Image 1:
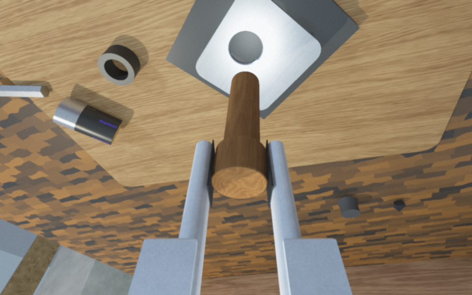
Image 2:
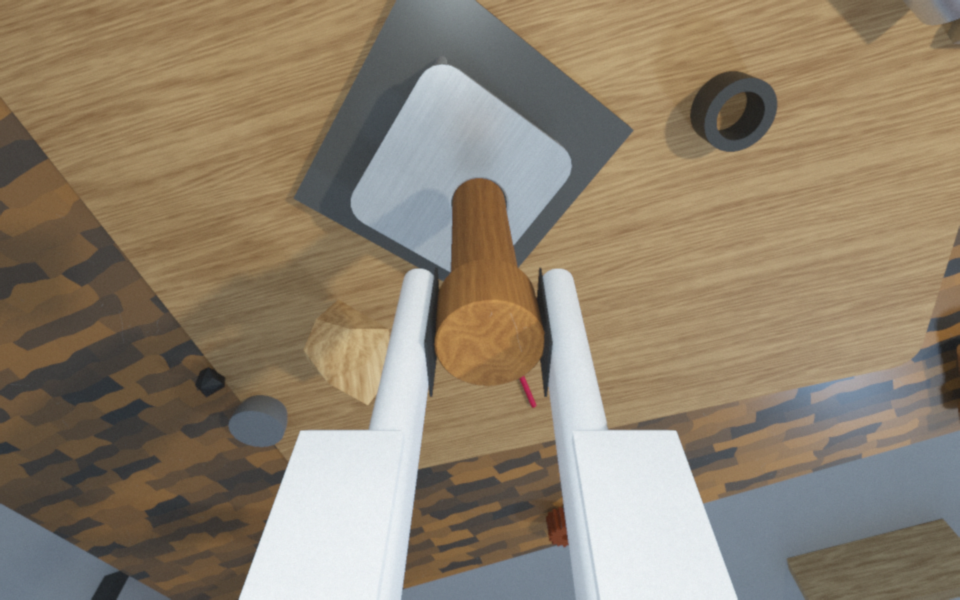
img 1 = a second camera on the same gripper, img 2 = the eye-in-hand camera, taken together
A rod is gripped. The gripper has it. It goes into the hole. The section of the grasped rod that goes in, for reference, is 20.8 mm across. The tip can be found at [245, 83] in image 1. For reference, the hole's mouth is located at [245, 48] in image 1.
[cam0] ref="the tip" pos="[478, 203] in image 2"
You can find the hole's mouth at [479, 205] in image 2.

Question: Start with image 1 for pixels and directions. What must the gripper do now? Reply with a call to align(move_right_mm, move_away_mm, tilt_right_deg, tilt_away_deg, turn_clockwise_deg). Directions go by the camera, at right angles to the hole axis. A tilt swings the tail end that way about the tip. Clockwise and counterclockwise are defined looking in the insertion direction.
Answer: align(-1.6, -13.3, 0, 0, 0)
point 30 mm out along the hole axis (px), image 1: [244, 68]
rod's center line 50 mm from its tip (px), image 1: [242, 129]
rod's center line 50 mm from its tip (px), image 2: [483, 267]
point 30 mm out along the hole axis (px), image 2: [481, 235]
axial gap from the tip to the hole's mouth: 28.1 mm
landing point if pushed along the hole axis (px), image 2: [476, 177]
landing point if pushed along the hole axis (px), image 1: [246, 64]
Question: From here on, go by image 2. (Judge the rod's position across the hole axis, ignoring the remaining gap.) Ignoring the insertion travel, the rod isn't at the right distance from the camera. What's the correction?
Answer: Move it farther from the camera.
